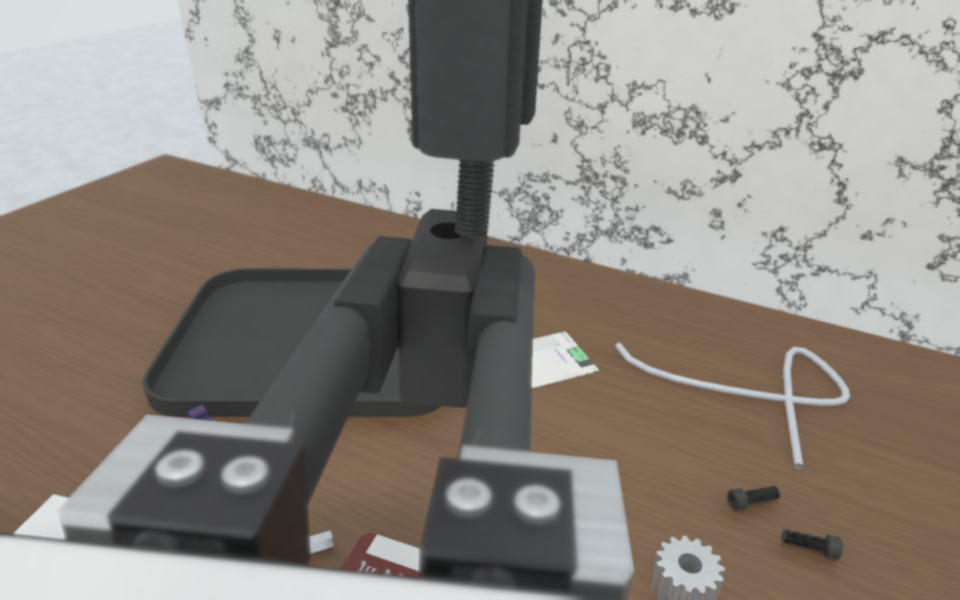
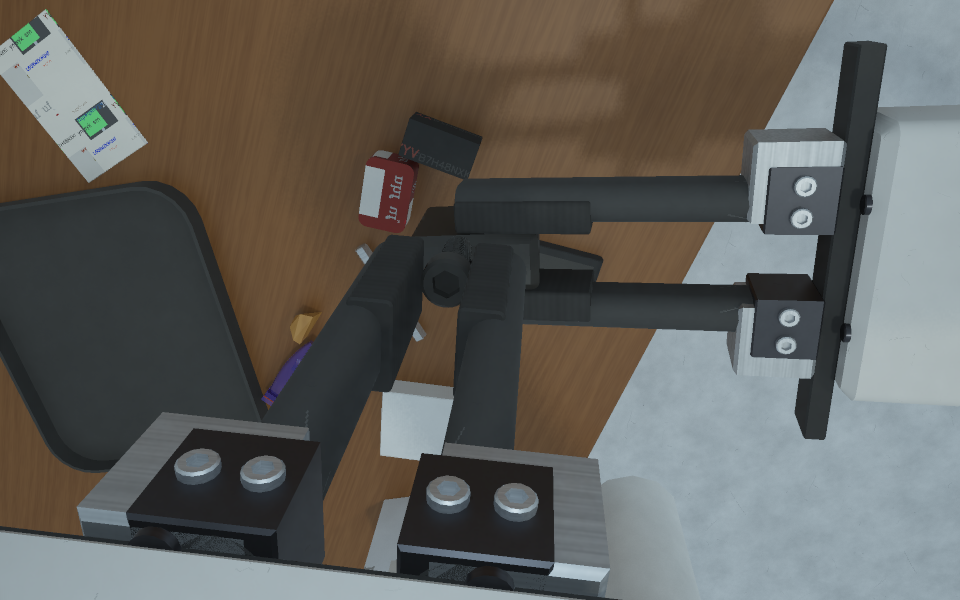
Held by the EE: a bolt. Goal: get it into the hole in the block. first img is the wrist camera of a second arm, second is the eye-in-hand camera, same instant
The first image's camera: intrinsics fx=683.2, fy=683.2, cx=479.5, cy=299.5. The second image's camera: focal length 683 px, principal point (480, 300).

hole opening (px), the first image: (448, 230)
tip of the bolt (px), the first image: (471, 231)
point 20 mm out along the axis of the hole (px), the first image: (450, 148)
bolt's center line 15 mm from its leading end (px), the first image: (476, 171)
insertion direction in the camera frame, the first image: [-0.05, 0.84, 0.53]
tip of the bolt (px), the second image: (458, 249)
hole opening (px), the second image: (457, 266)
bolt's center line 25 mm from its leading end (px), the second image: (447, 279)
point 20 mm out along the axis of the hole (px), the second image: (448, 294)
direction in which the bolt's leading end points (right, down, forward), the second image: [0.07, -0.36, 0.93]
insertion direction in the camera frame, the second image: [0.08, -0.39, 0.92]
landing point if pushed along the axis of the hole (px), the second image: (458, 248)
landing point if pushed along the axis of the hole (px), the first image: (471, 233)
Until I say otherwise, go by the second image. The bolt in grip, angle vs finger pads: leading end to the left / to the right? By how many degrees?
left, 1°
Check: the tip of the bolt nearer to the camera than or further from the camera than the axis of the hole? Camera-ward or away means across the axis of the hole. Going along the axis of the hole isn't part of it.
nearer
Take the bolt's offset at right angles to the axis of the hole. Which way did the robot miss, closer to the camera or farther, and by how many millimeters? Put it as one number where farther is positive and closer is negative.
-5.3 mm
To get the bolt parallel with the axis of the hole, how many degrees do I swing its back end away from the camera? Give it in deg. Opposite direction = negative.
2
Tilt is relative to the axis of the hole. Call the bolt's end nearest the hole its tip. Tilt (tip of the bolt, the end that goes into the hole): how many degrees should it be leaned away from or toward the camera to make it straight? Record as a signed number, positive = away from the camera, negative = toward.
-2°
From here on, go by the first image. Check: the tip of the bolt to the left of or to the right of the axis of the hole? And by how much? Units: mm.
right, 5.3 mm
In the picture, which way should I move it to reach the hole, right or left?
left
